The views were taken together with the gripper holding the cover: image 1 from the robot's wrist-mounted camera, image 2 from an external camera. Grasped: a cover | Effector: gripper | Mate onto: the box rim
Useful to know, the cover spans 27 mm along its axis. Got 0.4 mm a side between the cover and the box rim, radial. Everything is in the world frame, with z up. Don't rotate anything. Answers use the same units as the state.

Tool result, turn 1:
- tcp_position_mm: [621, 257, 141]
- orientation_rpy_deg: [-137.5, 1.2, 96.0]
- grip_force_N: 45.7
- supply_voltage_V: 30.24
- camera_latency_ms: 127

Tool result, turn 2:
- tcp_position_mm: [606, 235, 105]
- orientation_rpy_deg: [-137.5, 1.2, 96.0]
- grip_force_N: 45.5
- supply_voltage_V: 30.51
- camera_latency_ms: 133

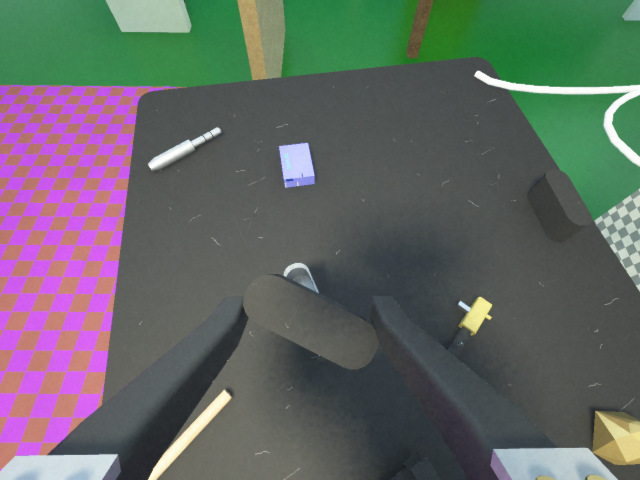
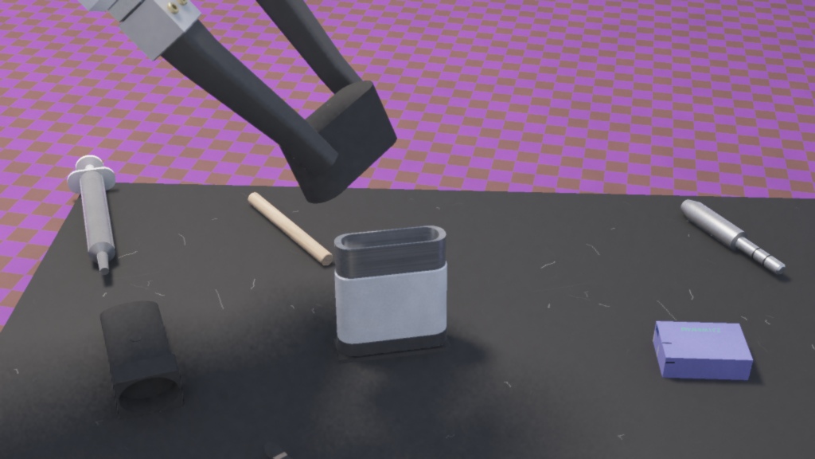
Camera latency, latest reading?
133 ms
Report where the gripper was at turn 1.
[621, 257, 141]
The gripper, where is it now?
[606, 235, 105]
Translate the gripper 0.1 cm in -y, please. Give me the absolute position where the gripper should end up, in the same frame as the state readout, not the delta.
[606, 234, 105]
